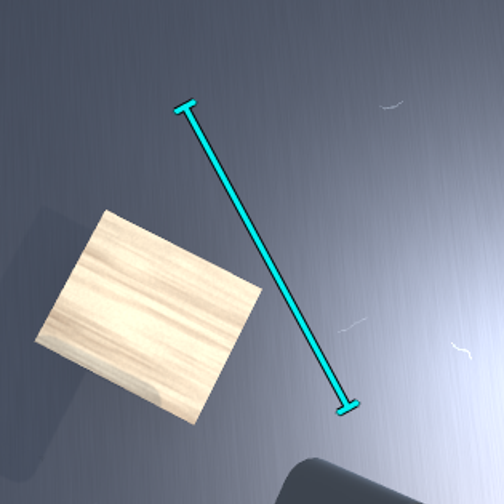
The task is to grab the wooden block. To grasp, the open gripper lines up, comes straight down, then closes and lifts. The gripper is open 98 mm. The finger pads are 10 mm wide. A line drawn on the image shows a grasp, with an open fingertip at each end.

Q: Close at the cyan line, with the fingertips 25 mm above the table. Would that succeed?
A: No
